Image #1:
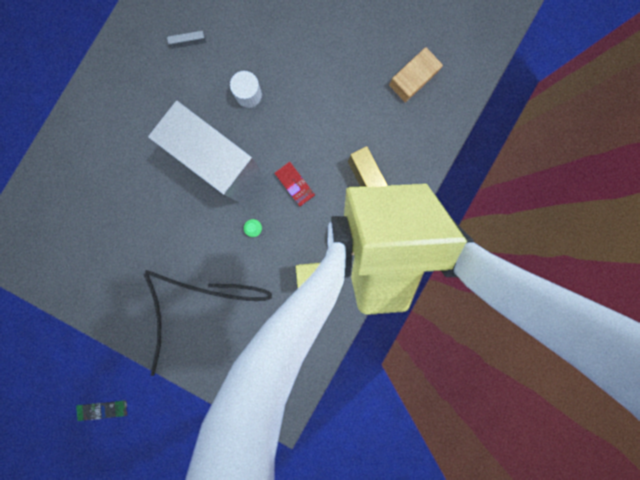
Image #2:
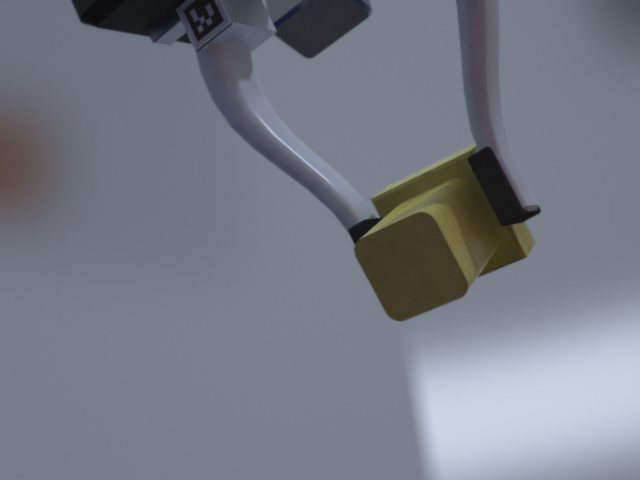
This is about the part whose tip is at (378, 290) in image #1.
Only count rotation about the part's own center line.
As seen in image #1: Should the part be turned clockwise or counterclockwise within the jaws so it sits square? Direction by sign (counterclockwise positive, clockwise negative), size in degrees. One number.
-5
